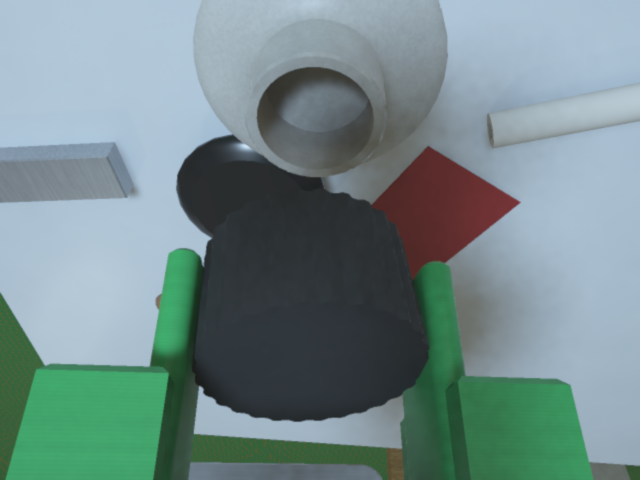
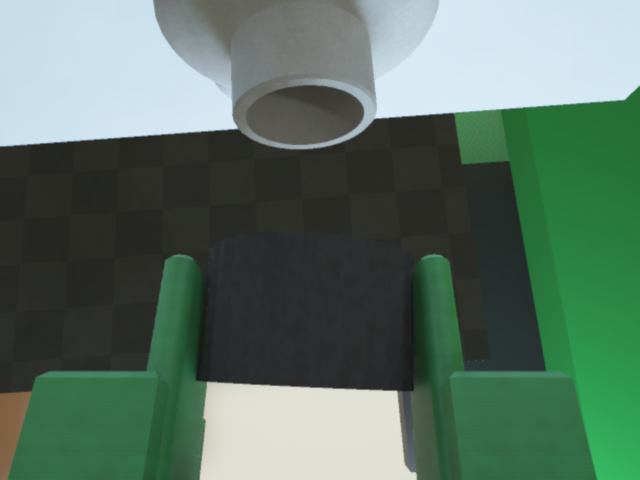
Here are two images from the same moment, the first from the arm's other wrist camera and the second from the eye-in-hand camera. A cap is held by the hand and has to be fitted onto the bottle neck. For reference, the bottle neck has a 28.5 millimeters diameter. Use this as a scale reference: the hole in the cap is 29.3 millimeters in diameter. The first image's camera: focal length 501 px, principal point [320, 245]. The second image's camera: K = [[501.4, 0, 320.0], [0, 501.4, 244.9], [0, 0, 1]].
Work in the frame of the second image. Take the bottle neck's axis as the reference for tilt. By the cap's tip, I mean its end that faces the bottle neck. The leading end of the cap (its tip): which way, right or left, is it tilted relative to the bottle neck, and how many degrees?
Right, 6°
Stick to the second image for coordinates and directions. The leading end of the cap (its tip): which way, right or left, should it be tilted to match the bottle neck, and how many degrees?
Left, 6°
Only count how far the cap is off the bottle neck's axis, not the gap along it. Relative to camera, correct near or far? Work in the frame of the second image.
Far
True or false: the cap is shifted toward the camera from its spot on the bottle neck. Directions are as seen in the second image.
True
